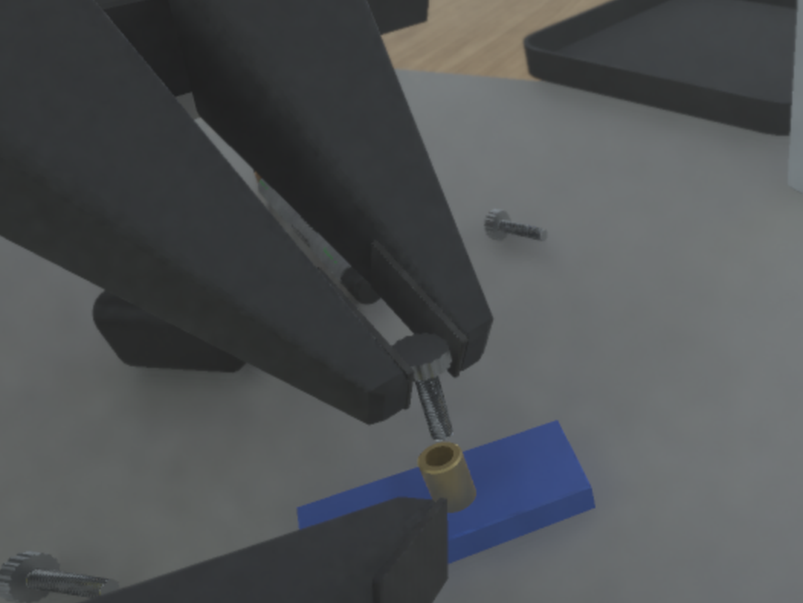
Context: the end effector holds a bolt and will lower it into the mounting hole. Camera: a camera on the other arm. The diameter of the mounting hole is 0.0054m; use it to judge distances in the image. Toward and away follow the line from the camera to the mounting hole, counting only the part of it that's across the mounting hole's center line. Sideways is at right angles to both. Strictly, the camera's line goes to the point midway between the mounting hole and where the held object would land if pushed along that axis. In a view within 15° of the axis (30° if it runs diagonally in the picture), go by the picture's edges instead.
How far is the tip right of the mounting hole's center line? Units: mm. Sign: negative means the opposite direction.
1.9

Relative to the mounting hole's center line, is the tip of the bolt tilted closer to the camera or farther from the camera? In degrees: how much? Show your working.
Tip at (442, 434)
10 mm back along its center line: (430, 391)
If it were straight, that would be at (426, 393)
The difference has a component of 1.0 px farther from the camera
At about 3.64 px/mm, that's 1.0 / 3.64 = 0.3 mm
Its tail end leans asin(0.3 / 10) = 2° that way, so its tip points closer to the camera
Answer: closer, 2°

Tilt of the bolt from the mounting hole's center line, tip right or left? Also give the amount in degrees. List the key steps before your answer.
Tip at (442, 434)
10 mm back along its center line: (430, 391)
If it were straight, that would be at (426, 393)
The difference has a component of 3.9 px right
At about 6.15 px/mm, that's 3.9 / 6.15 = 0.6 mm
Its tail end leans asin(0.6 / 10) = 3° that way, so its tip points left
Answer: left, 3°

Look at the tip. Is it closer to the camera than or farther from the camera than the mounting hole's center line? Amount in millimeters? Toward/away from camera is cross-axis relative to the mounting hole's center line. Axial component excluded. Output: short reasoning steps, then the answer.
Tip at (442, 434), mounting hole at (439, 456)
Gap along the axis ≈ 9.1 mm
Pushed straight in, it lands at (454, 467)
Its miss has a component of 16.0 px closer to the camera
Scale that way ≈ 3.6 px/mm
Offset = 16.0 / 3.6 = 4.4 mm
Answer: closer, 4.4 mm

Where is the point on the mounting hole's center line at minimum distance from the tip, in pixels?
(426, 422)
